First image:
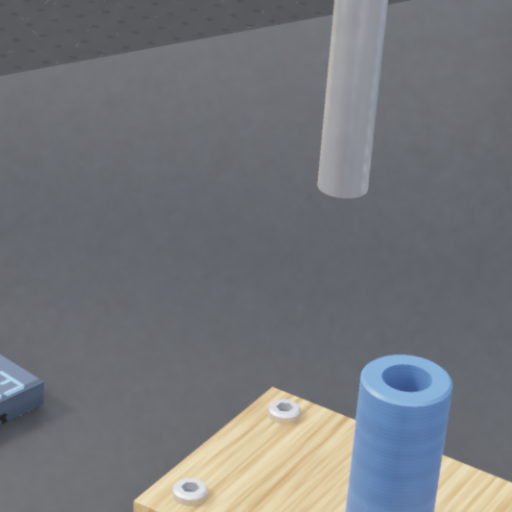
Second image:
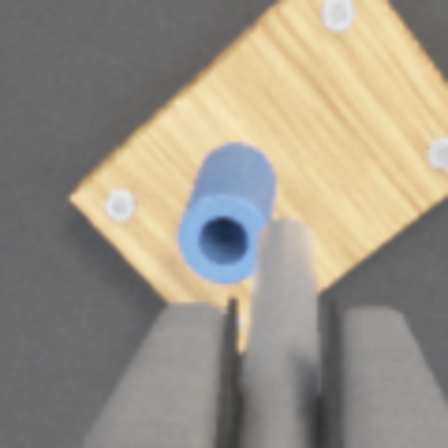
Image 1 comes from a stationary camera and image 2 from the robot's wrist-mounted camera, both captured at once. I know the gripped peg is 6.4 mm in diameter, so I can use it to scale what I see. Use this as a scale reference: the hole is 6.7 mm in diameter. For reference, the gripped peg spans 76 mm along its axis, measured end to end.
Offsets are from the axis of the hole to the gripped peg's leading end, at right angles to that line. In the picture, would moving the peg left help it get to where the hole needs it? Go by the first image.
No
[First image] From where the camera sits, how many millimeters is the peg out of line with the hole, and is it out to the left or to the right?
11.1 mm, to the left
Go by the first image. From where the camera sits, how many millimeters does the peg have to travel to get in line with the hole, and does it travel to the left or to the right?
11.1 mm, to the right
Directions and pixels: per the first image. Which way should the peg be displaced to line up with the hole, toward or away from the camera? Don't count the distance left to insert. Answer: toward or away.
toward
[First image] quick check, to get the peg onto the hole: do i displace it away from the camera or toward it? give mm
toward the camera, 4.7 mm
